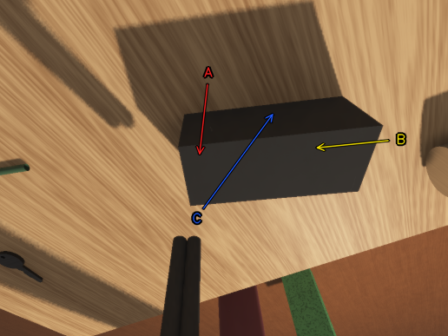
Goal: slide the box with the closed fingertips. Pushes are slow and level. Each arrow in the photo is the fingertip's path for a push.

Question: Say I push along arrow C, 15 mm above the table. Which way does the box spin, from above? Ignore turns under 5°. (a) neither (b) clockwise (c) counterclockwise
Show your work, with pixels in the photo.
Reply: The push goes from (203, 208) to (272, 114).
In the photo, it goes mostly up.
The center of mass is at (266, 150). Projected to the push's height, it's at (264, 145).
The push's line passes left of the center of mass.
Pushing up, left of the center of mass, turns it clockwise.
Answer: b
